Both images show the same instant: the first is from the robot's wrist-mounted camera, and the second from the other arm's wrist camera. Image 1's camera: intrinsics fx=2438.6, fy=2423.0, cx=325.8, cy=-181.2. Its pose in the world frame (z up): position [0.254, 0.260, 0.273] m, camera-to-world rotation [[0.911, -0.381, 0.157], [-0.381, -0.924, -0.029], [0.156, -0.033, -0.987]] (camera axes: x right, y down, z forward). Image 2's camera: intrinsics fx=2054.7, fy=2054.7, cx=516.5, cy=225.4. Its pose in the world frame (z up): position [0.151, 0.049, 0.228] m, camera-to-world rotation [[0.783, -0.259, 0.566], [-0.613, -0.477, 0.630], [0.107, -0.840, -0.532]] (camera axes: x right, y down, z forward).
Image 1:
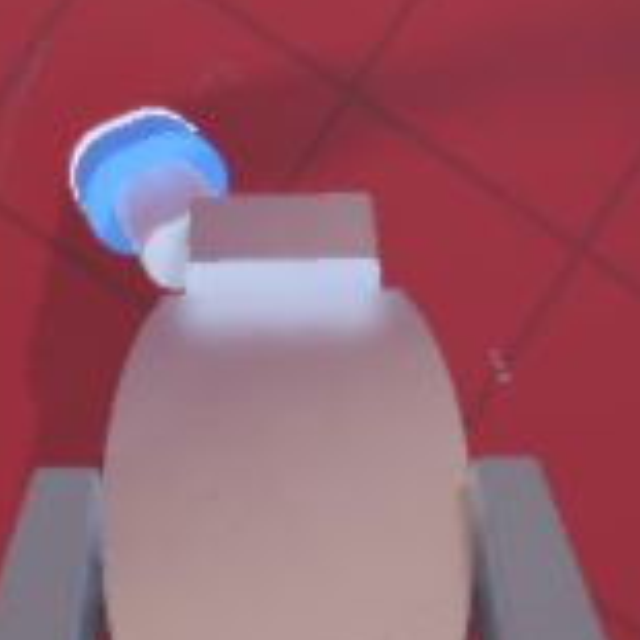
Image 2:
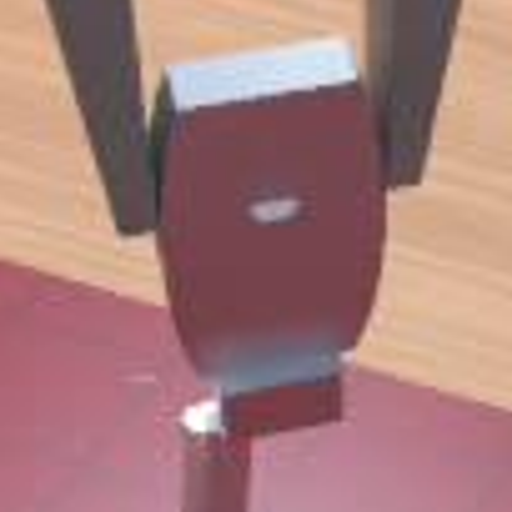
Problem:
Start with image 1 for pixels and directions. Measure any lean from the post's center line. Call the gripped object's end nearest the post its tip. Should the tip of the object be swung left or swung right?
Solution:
It should be swung left.

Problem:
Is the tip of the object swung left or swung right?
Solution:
It's swung right.

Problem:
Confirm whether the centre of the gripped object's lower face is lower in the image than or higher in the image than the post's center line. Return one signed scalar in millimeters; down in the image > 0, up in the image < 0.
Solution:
0.5

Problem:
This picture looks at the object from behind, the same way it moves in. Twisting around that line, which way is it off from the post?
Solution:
Clockwise.

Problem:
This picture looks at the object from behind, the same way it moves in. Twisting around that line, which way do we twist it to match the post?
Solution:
Counterclockwise.

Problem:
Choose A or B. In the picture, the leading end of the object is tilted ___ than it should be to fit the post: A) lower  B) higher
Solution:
B

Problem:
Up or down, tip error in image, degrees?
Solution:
Up 20°

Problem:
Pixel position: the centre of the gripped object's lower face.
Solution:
(282, 256)

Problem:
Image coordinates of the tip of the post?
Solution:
(196, 247)

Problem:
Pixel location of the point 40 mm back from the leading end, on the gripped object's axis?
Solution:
(287, 534)

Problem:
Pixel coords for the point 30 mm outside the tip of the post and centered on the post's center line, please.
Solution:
(238, 305)

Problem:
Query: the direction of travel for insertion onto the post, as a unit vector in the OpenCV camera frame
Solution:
[-0.16, 0.03, 0.99]

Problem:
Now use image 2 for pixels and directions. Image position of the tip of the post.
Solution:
(218, 414)

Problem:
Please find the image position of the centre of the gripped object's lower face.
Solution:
(275, 394)

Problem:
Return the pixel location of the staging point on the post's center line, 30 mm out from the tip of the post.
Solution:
(226, 214)

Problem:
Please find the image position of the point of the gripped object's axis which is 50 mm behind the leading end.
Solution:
(265, 148)

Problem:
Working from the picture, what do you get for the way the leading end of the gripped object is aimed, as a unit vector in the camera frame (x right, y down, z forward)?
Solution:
[-0.07, 0.59, 0.80]

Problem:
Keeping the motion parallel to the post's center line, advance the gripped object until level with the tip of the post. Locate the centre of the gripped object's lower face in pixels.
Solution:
(274, 412)

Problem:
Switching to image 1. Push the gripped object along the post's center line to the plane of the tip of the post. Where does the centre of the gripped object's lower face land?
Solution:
(277, 251)
